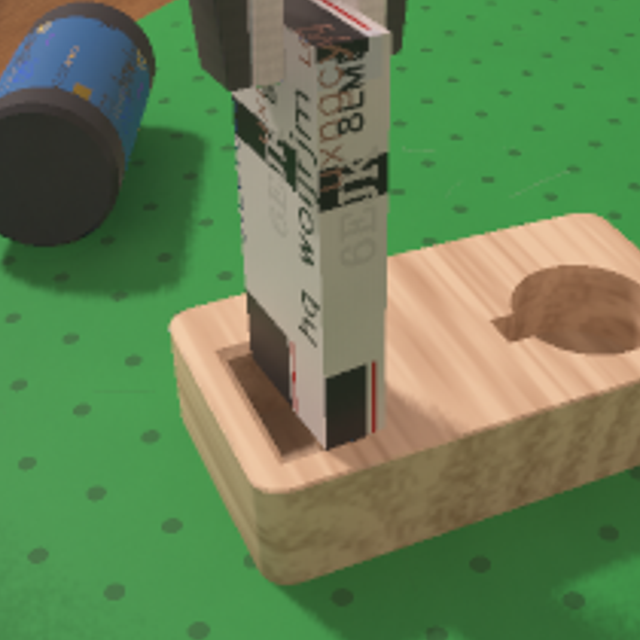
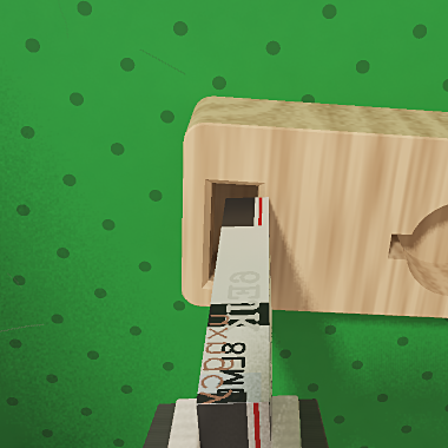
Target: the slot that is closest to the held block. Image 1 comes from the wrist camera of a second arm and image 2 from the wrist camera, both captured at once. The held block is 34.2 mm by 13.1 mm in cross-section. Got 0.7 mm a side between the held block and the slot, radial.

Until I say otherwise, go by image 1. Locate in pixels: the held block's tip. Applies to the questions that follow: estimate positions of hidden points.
[315, 391]
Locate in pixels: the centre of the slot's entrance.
[286, 392]
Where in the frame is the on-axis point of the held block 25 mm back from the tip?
[311, 292]
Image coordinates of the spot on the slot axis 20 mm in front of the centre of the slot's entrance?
[281, 314]
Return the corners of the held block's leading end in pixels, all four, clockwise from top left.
[251, 357], [305, 338], [384, 428], [326, 451]
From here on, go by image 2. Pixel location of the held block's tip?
[249, 245]
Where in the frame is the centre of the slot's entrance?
[232, 237]
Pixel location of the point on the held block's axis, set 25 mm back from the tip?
[246, 292]
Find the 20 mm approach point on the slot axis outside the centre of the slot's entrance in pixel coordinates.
[228, 273]
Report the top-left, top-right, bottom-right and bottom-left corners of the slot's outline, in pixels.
[211, 185], [259, 188], [252, 286], [207, 284]
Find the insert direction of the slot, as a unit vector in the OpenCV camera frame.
[-0.03, -0.39, 0.92]
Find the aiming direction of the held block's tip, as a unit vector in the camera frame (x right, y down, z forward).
[-0.03, -0.39, 0.92]
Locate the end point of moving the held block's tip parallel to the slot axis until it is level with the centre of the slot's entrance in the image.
[249, 245]
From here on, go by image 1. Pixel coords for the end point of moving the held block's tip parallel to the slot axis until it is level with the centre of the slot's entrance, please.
[315, 392]
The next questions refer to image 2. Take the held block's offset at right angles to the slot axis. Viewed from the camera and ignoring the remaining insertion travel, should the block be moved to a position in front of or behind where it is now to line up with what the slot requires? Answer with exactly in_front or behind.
in_front
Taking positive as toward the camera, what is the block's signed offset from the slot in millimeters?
-2.4 mm
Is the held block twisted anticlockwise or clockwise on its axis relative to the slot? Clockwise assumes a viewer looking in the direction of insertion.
anticlockwise
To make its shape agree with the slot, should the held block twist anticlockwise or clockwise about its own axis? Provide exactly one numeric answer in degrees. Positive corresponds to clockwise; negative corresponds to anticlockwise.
5
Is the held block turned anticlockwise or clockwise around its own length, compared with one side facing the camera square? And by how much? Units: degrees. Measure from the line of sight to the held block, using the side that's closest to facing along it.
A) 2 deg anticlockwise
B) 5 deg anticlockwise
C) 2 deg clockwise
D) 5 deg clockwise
B
